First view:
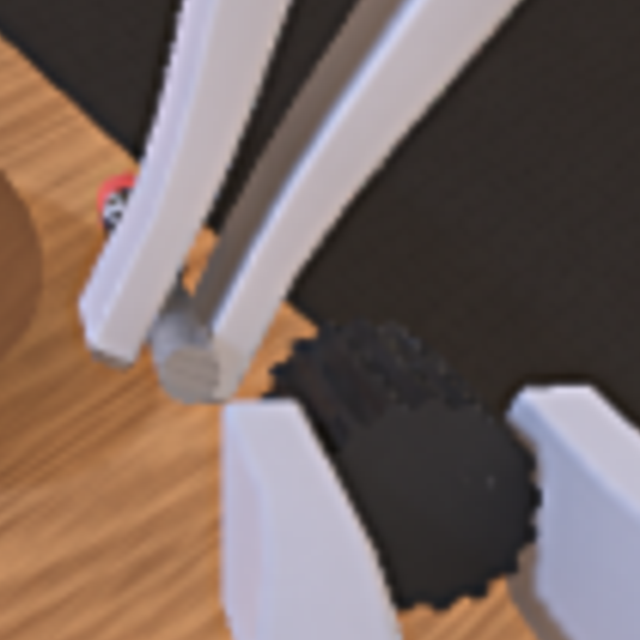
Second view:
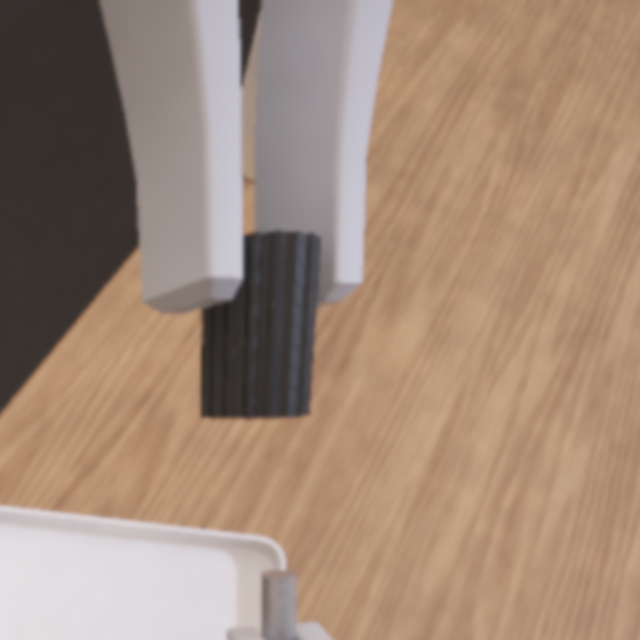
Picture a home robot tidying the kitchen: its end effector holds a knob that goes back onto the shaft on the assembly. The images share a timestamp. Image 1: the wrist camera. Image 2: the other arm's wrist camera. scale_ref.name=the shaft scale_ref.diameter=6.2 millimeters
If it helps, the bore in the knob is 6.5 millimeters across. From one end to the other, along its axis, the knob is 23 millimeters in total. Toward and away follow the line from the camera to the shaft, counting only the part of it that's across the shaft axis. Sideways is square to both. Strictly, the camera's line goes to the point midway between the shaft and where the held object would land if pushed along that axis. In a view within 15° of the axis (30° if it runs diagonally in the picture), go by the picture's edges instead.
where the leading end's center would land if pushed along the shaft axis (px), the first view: x=294, y=311
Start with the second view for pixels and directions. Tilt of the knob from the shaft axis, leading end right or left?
left
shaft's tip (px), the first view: x=190, y=375
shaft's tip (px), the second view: x=278, y=573
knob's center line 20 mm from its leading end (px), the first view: x=417, y=493
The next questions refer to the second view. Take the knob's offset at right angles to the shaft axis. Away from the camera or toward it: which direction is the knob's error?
Toward the camera.
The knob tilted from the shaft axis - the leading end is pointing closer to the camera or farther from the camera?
farther
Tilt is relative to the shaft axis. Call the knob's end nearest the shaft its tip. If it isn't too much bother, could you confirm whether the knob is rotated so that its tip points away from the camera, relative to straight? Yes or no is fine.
Yes
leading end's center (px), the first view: x=355, y=408
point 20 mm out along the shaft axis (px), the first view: x=218, y=451
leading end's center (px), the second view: x=253, y=416
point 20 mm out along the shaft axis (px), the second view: x=278, y=457
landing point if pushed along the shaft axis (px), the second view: x=255, y=592
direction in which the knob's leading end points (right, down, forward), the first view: [0.02, -0.21, 0.98]
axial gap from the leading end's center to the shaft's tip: 27.2 mm
